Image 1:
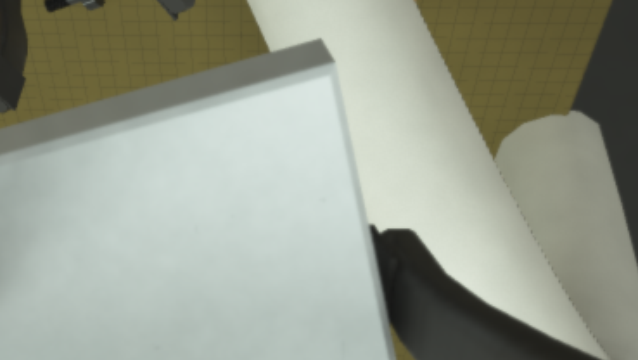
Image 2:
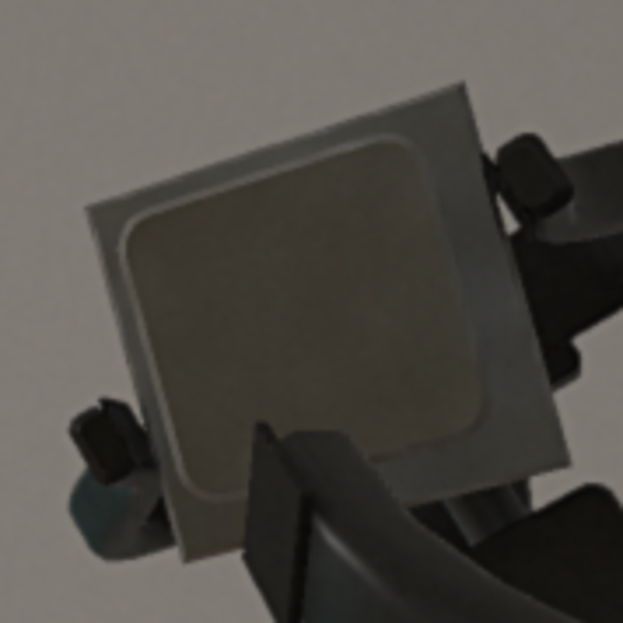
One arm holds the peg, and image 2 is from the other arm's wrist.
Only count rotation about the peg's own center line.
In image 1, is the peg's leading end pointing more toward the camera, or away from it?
Away
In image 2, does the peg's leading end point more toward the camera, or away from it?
Toward
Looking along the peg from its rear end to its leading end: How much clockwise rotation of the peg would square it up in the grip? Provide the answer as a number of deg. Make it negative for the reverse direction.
16
